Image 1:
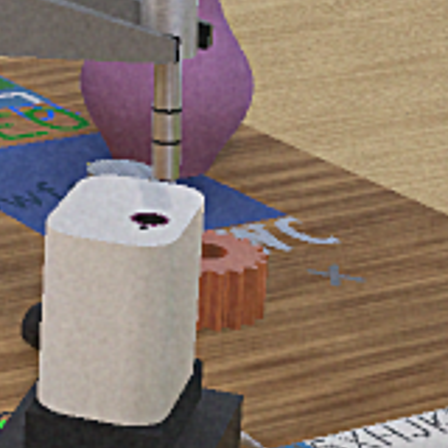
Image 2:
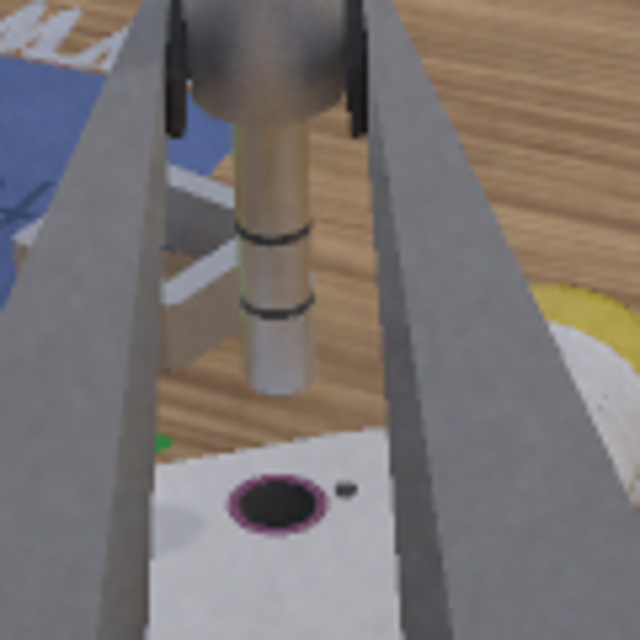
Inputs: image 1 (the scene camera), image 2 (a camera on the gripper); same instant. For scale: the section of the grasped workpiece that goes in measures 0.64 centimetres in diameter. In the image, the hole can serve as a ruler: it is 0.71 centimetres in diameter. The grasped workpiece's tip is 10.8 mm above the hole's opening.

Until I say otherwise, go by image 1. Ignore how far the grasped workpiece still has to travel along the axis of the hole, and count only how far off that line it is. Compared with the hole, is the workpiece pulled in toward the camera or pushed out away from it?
Pulled in
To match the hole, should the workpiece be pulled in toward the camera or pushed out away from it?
Pushed out
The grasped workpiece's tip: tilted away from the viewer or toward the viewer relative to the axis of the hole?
Toward
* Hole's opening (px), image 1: (149, 219)
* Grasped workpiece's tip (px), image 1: (165, 179)
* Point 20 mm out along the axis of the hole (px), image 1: (154, 138)
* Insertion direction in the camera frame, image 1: [-0.01, 0.97, 0.24]
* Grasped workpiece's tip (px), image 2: (280, 381)
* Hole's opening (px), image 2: (277, 504)
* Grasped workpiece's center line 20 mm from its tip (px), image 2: (272, 190)
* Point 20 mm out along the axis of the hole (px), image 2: (275, 315)
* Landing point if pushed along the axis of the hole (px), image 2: (281, 480)
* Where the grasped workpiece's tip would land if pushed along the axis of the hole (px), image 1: (162, 223)
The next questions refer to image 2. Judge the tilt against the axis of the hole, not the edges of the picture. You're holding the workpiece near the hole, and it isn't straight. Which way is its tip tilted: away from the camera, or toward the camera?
away
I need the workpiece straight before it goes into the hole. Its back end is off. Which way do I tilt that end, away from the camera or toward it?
Away from the camera.
